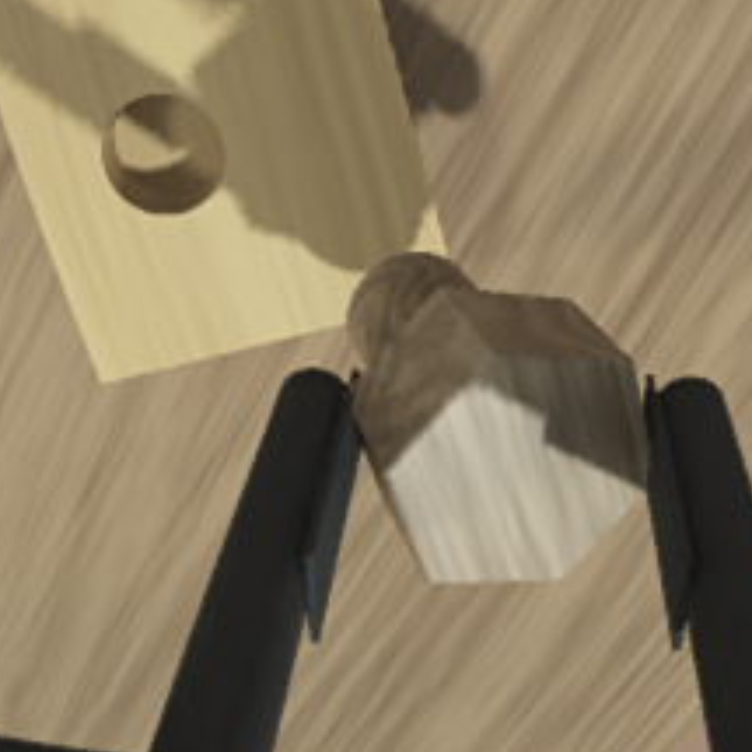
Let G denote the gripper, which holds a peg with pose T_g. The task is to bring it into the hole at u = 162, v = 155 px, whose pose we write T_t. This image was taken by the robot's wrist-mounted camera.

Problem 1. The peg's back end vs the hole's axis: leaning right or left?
right

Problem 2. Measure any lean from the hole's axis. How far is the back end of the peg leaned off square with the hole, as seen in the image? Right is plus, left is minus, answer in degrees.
15°

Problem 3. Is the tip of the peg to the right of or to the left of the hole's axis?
right

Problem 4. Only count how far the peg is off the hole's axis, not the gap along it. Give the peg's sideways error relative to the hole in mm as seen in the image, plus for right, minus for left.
+46.0 mm

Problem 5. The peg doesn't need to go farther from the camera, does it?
No, it doesn't.

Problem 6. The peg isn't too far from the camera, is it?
Yes, it is.

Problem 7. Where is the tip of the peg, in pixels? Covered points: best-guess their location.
[407, 308]

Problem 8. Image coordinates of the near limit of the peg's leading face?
[417, 258]

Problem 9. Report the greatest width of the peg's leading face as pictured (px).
109 px

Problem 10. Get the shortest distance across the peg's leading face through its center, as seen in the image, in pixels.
93 px

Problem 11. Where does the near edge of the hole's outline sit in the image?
[171, 94]

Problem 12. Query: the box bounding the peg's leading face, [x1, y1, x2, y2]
[355, 258, 458, 356]

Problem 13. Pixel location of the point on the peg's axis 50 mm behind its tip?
[522, 466]

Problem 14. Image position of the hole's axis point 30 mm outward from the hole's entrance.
[133, 210]

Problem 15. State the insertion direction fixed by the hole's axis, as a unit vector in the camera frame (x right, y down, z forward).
[-0.10, -0.26, 0.96]

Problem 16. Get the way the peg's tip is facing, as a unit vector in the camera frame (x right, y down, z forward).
[-0.35, -0.28, 0.89]

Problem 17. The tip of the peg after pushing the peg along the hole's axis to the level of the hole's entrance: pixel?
[402, 261]

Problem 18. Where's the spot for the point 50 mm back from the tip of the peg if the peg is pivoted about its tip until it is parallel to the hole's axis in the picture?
[426, 464]
